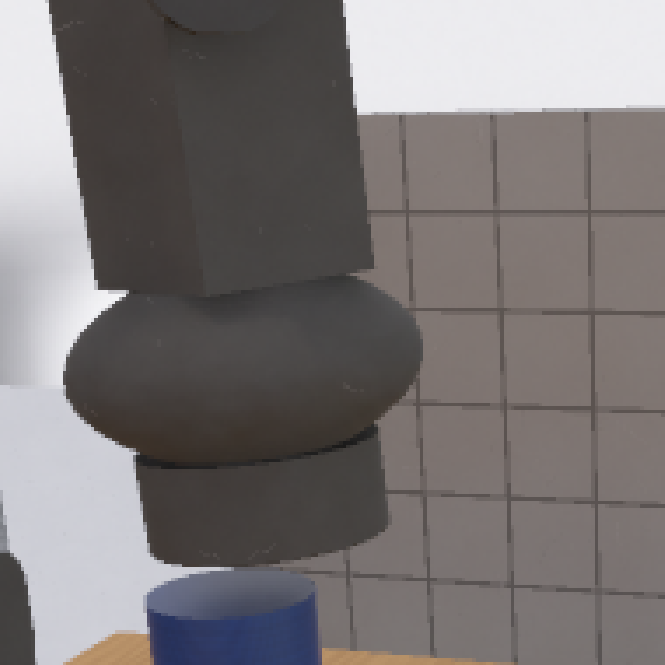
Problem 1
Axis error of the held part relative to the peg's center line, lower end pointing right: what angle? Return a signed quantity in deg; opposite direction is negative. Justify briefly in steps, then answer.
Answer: Lower end at (270, 536)
50 mm back along its center line: (219, 187)
If it were straight, that would be at (238, 186)
The difference has a component of 18.2 px left
At about 7.25 px/mm, that's 18.2 / 7.25 = 2.5 mm
Its top leans asin(2.5 / 50) = 3° that way, so its lower end points right
Answer: 3

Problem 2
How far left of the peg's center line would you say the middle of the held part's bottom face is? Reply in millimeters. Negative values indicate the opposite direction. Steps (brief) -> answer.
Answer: Lower end at (270, 536), peg at (230, 592)
Gap along the axis ≈ 7.8 mm
Pushed straight on, it lands at (275, 586)
Its miss has a component of 45.0 px right
Scale that way ≈ 6.71 px/mm
Offset = 45.0 / 6.71 = 6.7 mm
Answer: -6.7

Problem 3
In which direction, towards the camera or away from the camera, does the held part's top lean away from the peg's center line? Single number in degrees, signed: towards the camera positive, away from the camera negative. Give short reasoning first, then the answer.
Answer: If it were straight, the held part would be seen about 75° from end-on
It's seen about 78° from end-on
Its top leans 78 - 75 = 3° away from the camera, so its lower end points towards the camera
Answer: -3
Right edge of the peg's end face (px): (315, 585)
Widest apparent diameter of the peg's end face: 171 px
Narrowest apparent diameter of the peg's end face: 49 px
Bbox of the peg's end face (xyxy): [144, 568, 315, 618]
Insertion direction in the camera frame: [0.04, 0.92, 0.38]
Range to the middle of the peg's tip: 28.0 cm
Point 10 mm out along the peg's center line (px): (223, 527)
